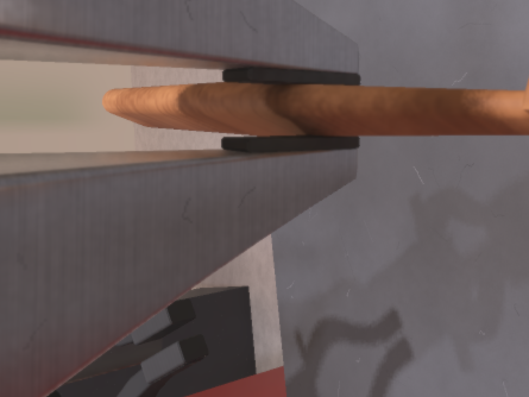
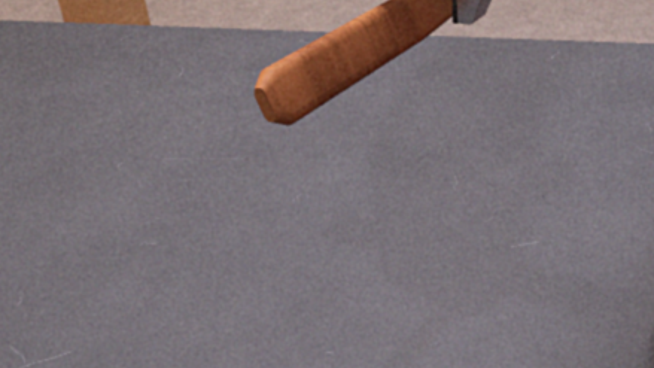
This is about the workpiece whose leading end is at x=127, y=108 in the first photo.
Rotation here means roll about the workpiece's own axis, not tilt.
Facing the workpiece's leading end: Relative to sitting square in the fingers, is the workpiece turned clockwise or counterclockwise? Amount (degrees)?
Counterclockwise, 23°
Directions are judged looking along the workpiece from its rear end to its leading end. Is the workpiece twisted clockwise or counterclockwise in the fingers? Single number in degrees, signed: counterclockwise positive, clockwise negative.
-23
